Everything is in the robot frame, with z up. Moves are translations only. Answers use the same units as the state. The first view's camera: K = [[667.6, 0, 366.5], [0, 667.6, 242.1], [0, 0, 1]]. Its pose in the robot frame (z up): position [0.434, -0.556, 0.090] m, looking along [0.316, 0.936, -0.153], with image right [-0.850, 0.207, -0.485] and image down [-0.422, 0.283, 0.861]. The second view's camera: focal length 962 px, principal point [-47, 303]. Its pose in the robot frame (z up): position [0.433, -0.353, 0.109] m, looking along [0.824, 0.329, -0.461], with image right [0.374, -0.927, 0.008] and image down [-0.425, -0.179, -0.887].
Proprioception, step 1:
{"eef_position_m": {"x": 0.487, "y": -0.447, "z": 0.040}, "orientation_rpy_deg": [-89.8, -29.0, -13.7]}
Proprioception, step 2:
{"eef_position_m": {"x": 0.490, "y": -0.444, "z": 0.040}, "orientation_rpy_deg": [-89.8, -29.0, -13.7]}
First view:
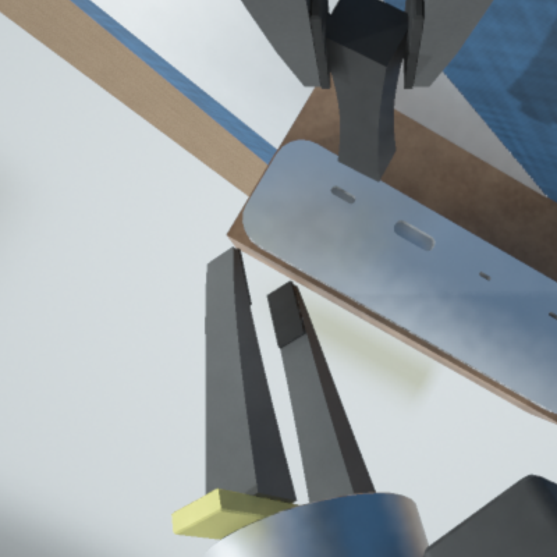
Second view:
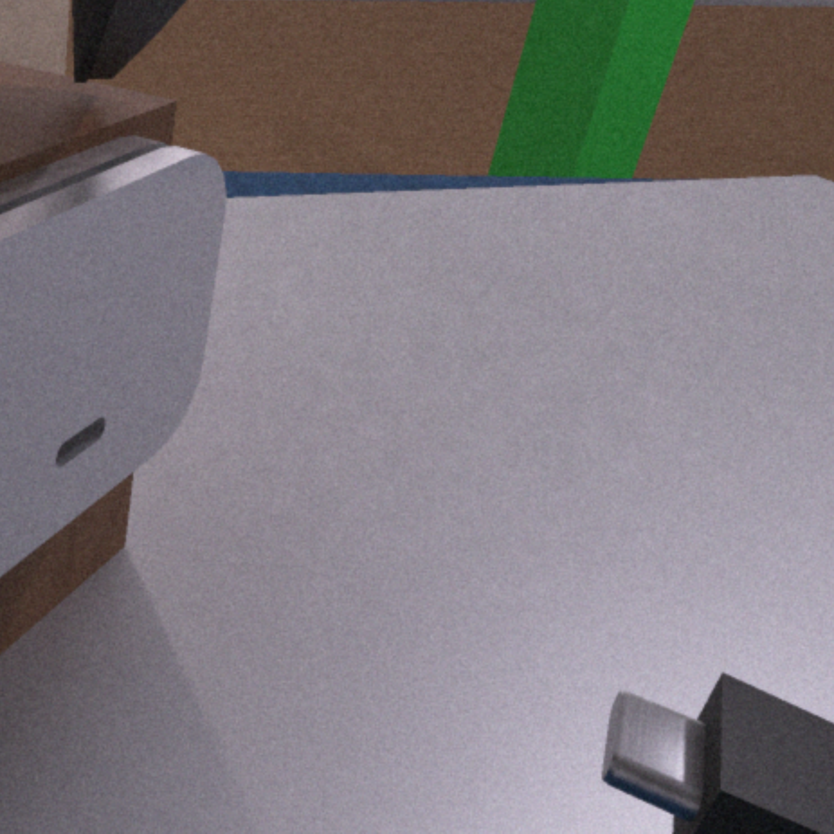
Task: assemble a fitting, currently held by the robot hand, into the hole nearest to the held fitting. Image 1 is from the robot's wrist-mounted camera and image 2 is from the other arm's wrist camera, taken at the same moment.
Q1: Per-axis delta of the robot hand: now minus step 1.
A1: {"x": 0.003, "y": 0.003, "z": 0.000}
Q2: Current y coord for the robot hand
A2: -0.444 m
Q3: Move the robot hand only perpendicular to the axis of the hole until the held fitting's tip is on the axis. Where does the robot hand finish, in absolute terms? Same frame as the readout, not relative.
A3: {"x": 0.492, "y": -0.445, "z": 0.040}
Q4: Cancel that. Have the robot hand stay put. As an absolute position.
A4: {"x": 0.490, "y": -0.444, "z": 0.040}
